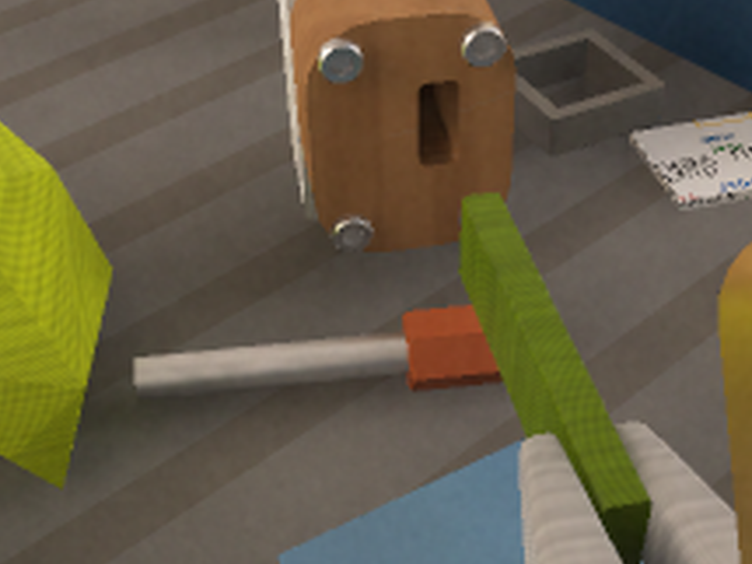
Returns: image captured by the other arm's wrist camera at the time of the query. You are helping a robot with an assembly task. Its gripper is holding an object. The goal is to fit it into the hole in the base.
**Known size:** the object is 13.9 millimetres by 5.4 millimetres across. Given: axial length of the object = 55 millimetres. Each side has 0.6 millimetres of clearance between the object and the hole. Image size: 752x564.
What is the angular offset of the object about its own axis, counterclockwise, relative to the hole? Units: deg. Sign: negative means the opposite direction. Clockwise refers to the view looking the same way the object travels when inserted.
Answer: -1.8
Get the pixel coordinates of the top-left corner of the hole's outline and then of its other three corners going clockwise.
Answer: [417, 84], [460, 79], [459, 162], [418, 167]
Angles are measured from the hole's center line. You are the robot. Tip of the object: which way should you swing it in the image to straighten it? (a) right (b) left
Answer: a
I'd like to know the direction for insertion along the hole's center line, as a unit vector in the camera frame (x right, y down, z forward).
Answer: [-0.19, -0.64, 0.75]
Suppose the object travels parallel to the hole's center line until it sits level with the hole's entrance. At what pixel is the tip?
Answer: [437, 126]
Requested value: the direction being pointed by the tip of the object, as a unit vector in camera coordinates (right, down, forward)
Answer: [-0.22, -0.63, 0.74]
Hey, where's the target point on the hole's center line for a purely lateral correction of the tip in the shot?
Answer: [480, 233]
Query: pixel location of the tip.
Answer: [479, 235]
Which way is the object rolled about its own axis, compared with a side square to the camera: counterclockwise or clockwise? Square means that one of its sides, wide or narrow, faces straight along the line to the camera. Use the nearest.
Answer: clockwise
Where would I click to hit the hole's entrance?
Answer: [439, 124]
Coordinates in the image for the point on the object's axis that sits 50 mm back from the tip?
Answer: [602, 509]
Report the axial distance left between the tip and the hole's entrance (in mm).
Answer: 28.4 mm
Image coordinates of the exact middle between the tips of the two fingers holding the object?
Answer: [581, 442]
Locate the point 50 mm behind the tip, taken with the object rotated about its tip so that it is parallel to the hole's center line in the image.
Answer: [585, 512]
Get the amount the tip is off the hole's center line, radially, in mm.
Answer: 0.4 mm
